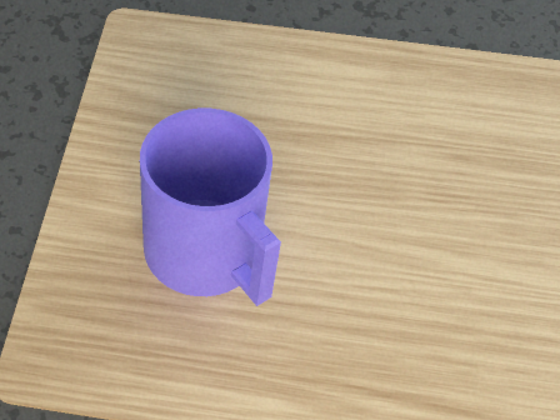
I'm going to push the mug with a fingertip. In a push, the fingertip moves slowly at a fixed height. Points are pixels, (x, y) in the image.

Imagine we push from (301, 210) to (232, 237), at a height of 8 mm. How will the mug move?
It slides along with almost no turn.
